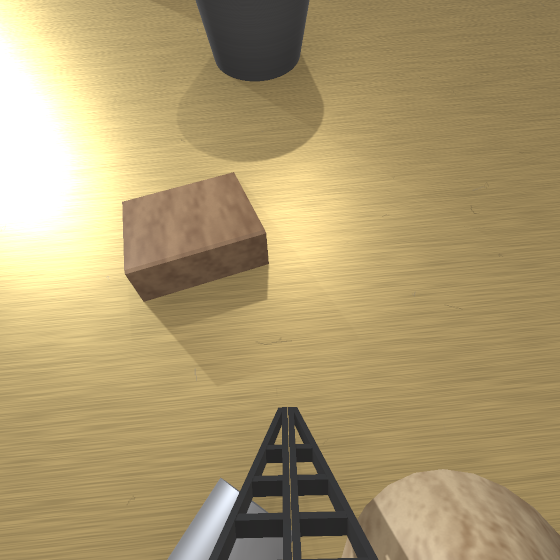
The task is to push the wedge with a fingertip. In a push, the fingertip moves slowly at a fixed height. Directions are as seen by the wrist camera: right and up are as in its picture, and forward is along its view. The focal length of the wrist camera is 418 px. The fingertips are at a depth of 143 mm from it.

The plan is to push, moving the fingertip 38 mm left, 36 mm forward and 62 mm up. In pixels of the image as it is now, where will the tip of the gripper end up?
(198, 242)

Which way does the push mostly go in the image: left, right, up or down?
up

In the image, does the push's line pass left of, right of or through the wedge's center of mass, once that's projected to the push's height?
Through it

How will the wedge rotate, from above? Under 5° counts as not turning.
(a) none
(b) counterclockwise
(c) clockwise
a
